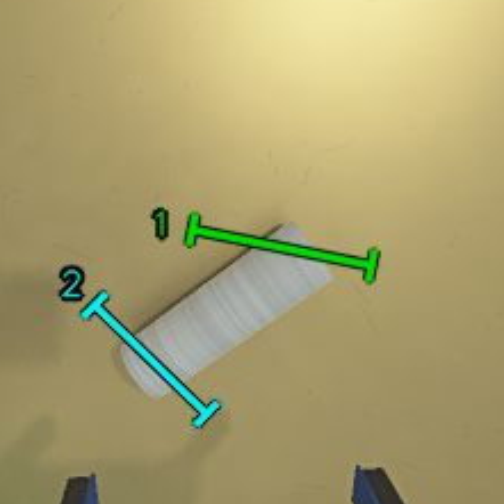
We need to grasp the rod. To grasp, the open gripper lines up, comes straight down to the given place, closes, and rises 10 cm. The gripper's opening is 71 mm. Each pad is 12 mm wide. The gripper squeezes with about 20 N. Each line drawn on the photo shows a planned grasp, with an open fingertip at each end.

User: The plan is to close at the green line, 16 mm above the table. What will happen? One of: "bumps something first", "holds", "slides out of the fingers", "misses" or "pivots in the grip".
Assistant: slides out of the fingers
